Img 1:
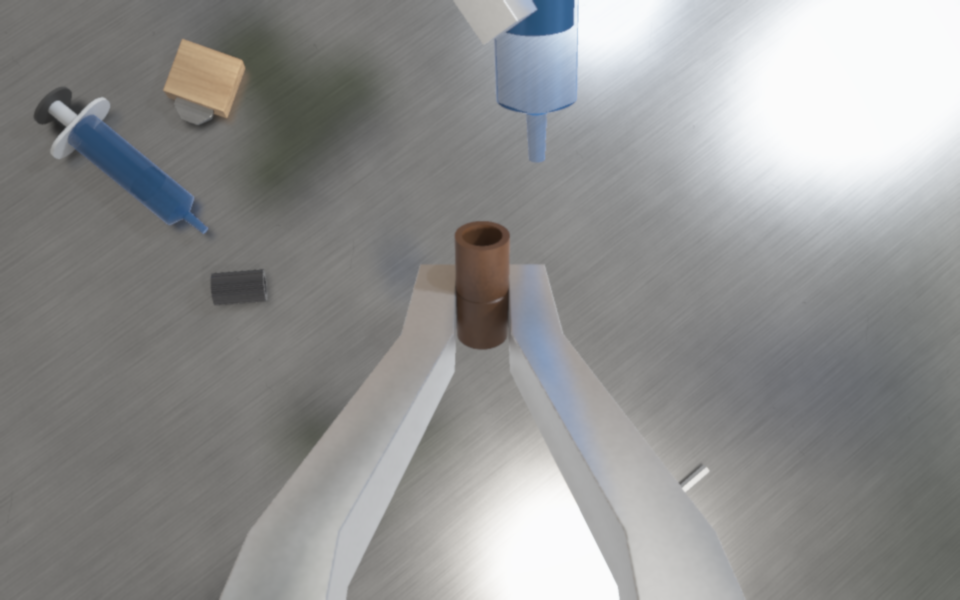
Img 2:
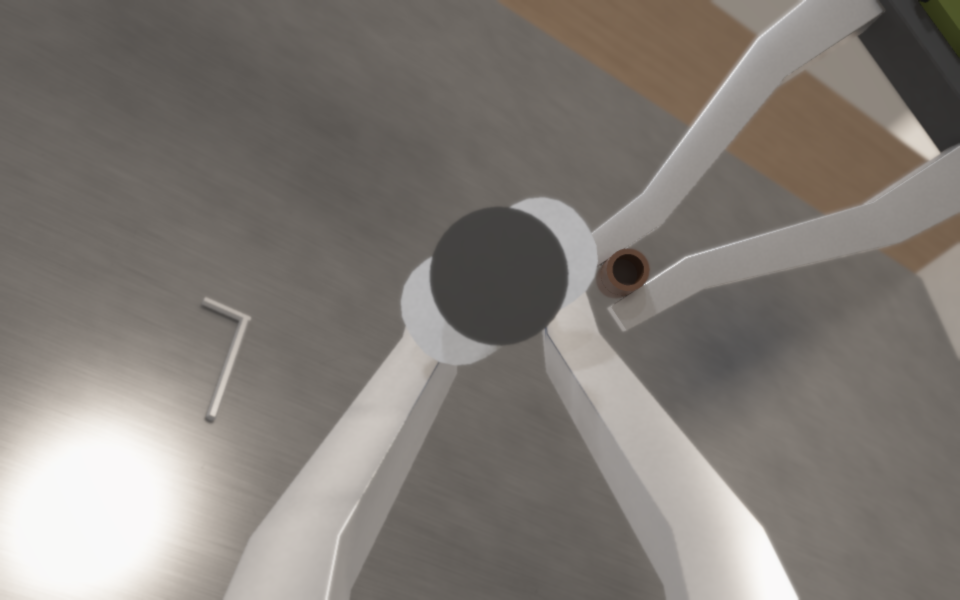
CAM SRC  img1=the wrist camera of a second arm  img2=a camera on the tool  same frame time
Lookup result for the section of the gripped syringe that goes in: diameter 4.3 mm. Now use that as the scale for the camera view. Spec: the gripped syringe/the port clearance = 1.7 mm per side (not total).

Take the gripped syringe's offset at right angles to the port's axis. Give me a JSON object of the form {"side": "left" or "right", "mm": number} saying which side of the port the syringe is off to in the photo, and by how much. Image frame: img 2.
{"side": "left", "mm": 31}
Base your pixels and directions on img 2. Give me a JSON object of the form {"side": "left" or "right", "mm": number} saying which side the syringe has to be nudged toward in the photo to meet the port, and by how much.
{"side": "right", "mm": 31}
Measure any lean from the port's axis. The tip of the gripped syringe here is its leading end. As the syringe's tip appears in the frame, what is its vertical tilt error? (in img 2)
Tip tilted up
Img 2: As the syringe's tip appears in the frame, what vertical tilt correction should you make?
Tip tilted down
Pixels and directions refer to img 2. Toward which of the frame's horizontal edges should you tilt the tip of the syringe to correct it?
Toward the bottom edge
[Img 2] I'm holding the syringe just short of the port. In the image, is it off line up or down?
down
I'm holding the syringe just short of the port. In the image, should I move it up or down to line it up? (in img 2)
up
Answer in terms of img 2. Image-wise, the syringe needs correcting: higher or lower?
Higher
